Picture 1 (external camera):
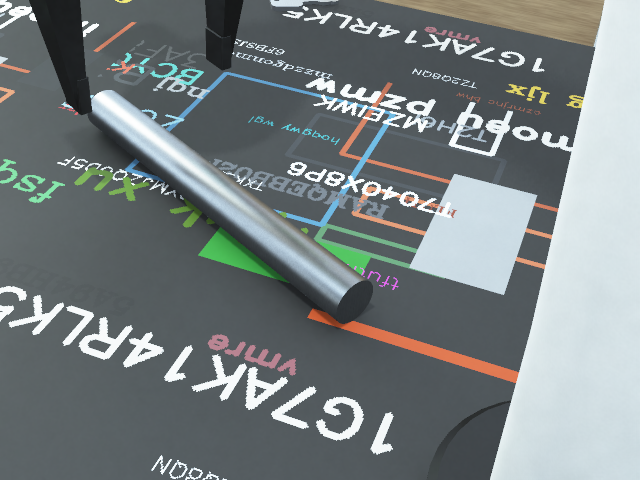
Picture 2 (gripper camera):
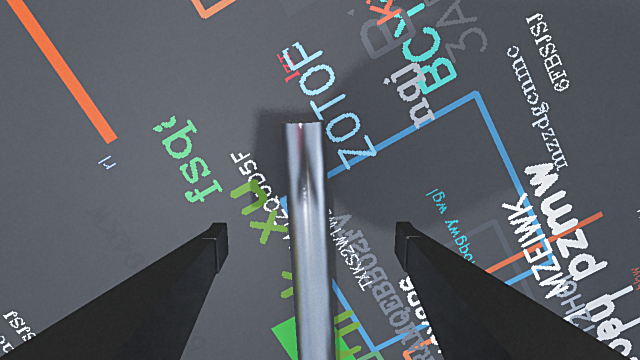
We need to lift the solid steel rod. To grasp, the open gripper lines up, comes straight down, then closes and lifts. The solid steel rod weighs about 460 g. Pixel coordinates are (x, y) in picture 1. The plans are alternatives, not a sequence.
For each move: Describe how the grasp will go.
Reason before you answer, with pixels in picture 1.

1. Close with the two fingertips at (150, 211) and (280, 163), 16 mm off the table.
Way in: clear.
The fingers overlap it by 4 mm from their tips.
They meet a corner or a slope.
That's too steep for friction to hold.
Answer: It slips out of the fingers as they lift.

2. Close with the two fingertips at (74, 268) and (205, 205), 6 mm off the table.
Way in: a finger hits the solid steel rod at (205, 169).
Answer: A finger hits the solid steel rod on the way in.
